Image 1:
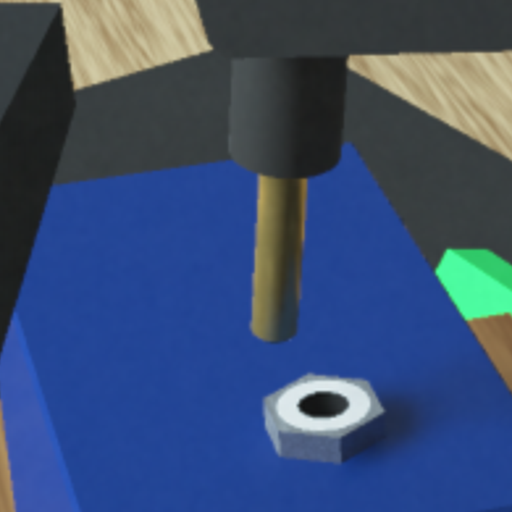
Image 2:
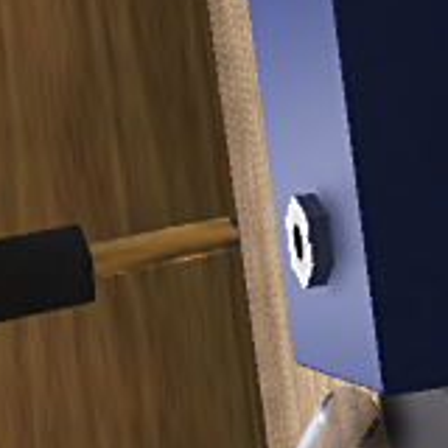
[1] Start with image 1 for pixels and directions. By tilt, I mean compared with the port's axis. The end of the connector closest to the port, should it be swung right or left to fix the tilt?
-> It should be swung right.

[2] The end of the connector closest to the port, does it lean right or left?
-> It leans left.

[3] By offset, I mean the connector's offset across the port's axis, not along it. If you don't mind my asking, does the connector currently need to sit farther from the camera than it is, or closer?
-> closer

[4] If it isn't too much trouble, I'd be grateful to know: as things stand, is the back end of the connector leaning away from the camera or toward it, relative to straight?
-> Toward

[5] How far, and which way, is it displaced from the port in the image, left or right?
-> 3.9 mm left

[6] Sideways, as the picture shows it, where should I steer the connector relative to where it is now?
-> Further right

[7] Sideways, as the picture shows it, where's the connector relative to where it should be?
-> Too far left
